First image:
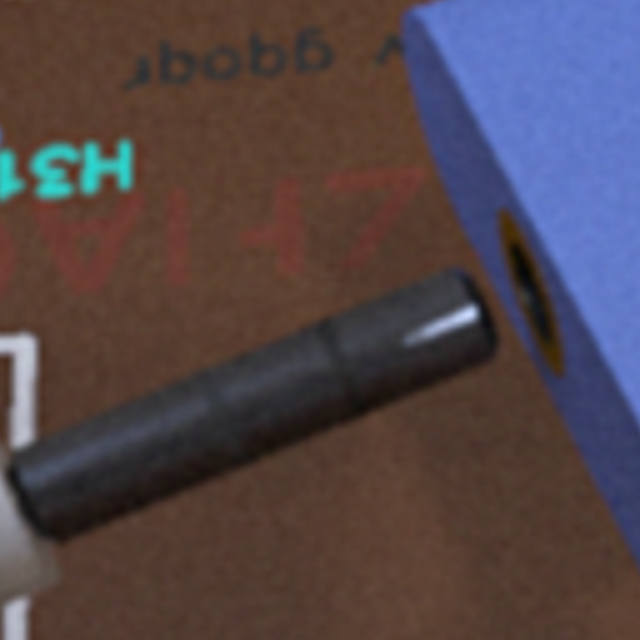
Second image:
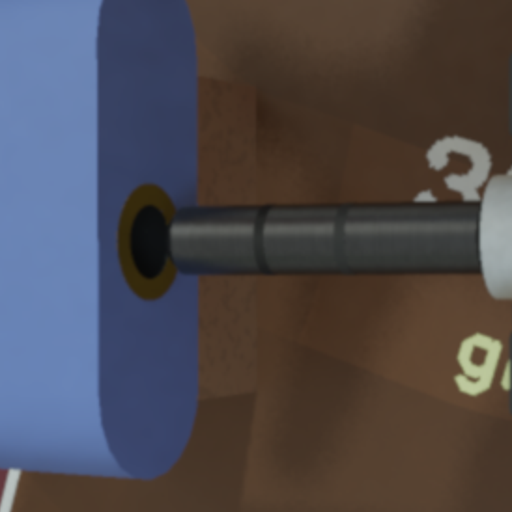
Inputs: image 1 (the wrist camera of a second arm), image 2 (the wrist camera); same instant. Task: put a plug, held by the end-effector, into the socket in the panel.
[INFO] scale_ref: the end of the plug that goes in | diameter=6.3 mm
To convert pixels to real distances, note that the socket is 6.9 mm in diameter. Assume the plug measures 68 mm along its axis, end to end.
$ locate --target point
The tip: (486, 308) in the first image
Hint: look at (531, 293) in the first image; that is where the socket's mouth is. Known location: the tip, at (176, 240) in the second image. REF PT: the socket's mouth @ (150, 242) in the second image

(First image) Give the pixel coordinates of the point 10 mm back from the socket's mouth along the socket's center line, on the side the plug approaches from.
(377, 346)
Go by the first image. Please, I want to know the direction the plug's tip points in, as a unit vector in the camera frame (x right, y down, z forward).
[0.91, -0.41, 0.11]
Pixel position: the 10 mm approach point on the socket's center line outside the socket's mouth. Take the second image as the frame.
(243, 240)
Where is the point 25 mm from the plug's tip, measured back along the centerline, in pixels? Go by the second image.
(440, 237)
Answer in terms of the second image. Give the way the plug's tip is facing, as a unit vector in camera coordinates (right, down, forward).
[-0.91, 0.00, 0.42]
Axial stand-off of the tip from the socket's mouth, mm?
3.0 mm
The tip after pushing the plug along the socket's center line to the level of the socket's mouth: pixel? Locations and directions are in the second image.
(149, 241)
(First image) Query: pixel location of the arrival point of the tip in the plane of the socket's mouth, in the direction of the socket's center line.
(531, 292)
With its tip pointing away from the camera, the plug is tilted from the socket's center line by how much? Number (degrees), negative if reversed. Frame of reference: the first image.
-4.6
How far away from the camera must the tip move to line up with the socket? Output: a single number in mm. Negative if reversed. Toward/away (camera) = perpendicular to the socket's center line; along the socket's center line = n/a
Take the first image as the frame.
0.2
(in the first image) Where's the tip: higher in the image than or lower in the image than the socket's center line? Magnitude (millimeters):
0.0 mm
